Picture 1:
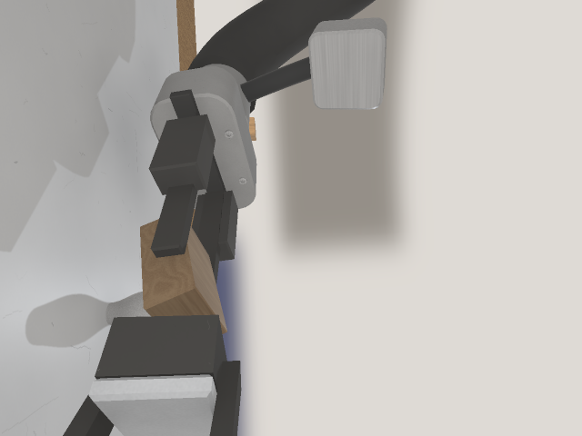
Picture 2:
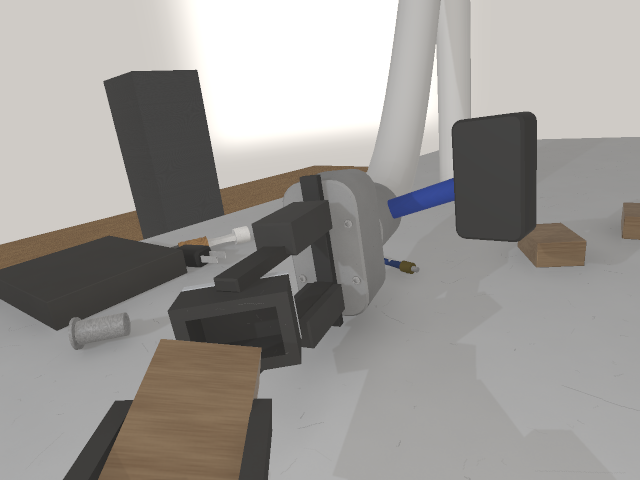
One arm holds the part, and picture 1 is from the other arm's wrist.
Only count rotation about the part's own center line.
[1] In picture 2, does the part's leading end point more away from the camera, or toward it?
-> Away

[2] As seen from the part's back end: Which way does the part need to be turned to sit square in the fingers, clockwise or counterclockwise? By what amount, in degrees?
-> 5.0 degrees counterclockwise

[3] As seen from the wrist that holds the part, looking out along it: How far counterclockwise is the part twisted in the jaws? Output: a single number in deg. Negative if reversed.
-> -5.0

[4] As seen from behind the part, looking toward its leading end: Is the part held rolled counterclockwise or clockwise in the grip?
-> Clockwise
